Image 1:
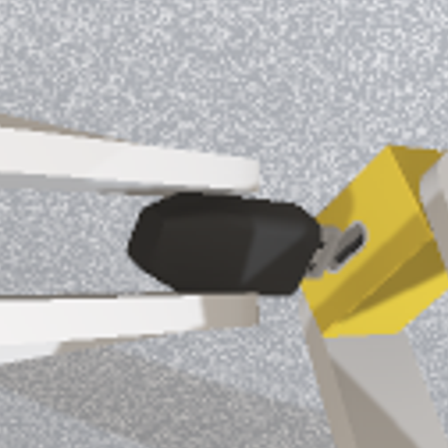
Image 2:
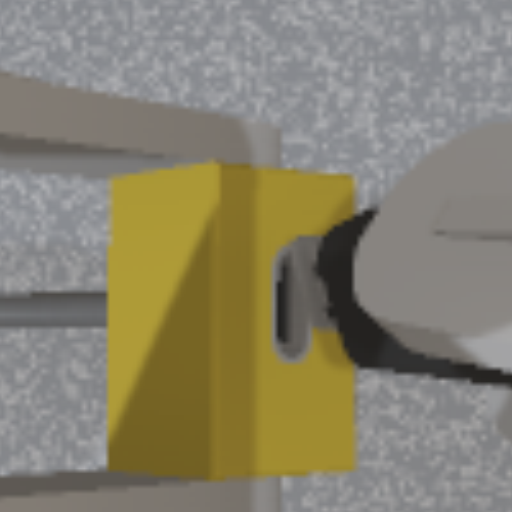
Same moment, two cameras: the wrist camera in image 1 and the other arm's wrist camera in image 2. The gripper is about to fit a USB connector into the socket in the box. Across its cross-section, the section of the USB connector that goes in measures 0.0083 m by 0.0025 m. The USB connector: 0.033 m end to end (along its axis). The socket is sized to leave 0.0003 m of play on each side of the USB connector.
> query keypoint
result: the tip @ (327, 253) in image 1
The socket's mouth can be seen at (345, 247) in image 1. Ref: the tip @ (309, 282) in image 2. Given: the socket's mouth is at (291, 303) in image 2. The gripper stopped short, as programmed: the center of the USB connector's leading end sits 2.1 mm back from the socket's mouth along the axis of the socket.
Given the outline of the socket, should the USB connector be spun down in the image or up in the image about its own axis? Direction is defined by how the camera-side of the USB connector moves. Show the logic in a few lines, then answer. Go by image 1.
Across its tip, its midline runs from (315, 278) to (339, 228)
Matched to the socket, that would run from (309, 269) to (345, 236)
So it's rolled about 26° up in the image
So: Down

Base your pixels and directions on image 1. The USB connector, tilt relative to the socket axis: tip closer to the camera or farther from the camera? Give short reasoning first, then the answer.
If it were straight, the USB connector would be seen about 47° from end-on
It's seen about 43° from end-on
Its tail end leans 47 - 43 = 4° closer to the camera, so its tip points farther from the camera
So: Farther

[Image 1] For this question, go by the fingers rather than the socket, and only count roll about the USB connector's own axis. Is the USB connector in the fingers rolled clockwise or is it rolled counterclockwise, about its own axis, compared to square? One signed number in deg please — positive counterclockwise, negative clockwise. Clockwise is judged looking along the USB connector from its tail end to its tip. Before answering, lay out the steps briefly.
Across its tip, its midline runs from (315, 278) to (339, 228)
Square in the fingers, that would run from (326, 282) to (328, 224)
So it's rolled about 31° clockwise
So: -31

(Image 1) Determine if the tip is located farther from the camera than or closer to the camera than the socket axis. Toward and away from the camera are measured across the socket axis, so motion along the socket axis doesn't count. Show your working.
Image 1: tip at (327, 253), socket at (345, 247)
Image 2: tip at (309, 282), socket at (291, 303)
Let g be the gap along the axis, d the offset away from image 1's camera, and s the offset downward in image 1
s ≈ 0.9 mm
In image 1 it looks 2.5 mm out along the axis: 0.72 g + 0.7 d = 2.5
In image 2 it looks -1.7 mm across the axis (down is positive): -0.79 d - 0.61 s = -1.7
Solving: g = 2.1 mm, d = 1.5 mm
So: Farther

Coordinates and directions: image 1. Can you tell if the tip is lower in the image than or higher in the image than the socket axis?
Lower

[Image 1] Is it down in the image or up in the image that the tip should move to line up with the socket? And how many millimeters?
0.9 mm up
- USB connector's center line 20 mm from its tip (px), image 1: (221, 244)
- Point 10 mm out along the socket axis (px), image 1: (292, 246)
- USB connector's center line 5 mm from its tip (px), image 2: (348, 285)
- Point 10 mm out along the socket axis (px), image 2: (371, 300)
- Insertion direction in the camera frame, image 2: [-0.79, 0.00, 0.61]
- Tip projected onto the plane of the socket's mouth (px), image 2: (293, 283)
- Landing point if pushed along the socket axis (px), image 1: (337, 253)
